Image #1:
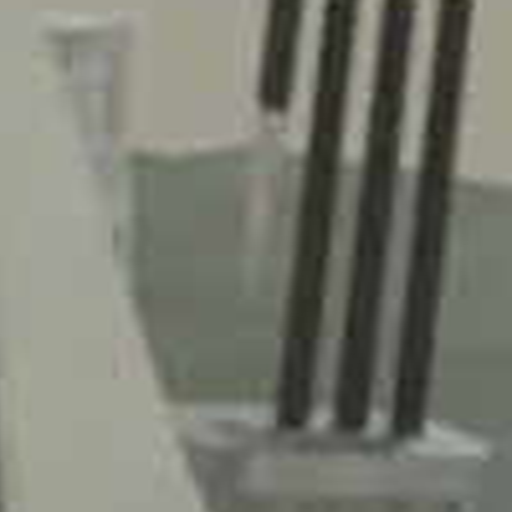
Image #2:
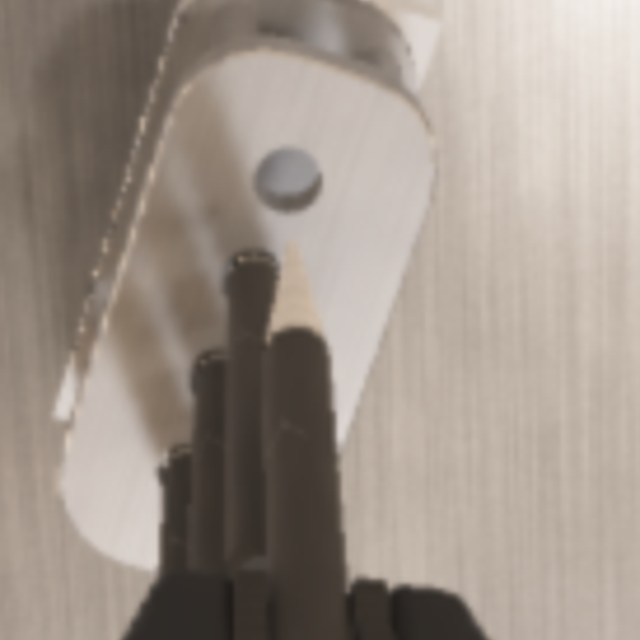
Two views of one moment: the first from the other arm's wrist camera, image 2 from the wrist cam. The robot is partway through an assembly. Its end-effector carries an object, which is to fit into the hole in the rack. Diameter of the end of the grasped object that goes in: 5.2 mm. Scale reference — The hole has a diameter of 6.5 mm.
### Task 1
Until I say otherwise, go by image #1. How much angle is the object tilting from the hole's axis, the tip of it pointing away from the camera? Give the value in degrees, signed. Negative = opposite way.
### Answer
0

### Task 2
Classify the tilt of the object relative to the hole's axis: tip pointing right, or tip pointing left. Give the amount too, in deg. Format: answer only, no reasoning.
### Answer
0°

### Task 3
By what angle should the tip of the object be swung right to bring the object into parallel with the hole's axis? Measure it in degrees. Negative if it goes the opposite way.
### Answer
0

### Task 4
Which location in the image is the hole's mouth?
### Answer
(231, 426)

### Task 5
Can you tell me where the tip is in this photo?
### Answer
(248, 299)

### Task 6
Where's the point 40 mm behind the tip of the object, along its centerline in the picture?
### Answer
(282, 32)

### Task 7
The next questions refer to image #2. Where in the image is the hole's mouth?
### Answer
(288, 180)

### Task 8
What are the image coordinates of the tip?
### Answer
(292, 246)

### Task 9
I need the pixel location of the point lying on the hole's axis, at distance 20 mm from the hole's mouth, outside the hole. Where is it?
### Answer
(292, 245)

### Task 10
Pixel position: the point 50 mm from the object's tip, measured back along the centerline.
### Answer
(301, 455)

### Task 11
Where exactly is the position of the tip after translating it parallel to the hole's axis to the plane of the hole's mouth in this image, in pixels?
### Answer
(288, 185)

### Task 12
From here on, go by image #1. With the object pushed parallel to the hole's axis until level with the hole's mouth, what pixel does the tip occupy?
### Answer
(233, 426)

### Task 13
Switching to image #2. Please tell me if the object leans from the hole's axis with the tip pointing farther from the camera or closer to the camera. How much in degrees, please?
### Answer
0°
